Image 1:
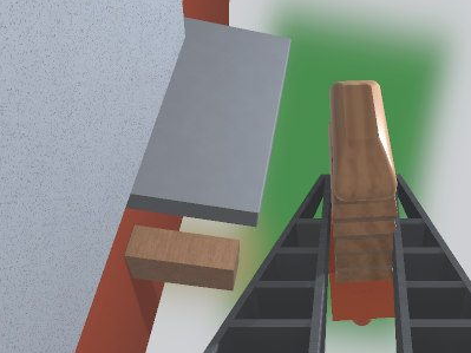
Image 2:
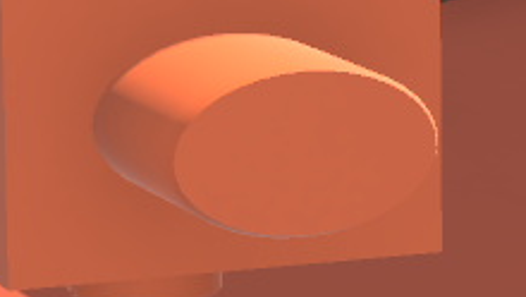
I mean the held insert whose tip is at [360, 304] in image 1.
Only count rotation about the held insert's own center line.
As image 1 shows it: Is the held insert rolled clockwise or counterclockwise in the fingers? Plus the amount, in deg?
4° counterclockwise
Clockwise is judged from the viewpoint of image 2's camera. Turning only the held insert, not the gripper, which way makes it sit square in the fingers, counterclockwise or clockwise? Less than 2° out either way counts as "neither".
Counterclockwise
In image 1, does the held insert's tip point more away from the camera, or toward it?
Away
